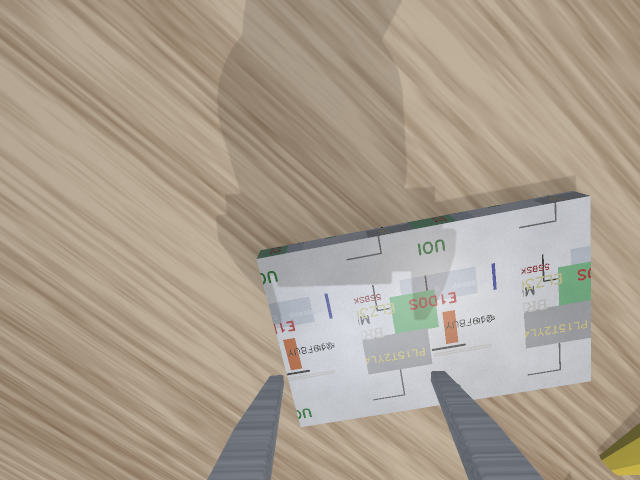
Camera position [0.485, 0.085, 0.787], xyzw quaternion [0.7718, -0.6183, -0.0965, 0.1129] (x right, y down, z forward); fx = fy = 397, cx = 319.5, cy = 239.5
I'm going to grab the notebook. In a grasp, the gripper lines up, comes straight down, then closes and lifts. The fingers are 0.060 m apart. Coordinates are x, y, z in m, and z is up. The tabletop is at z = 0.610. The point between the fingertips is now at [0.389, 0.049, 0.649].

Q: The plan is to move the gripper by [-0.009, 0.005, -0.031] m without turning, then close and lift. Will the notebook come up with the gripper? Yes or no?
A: No
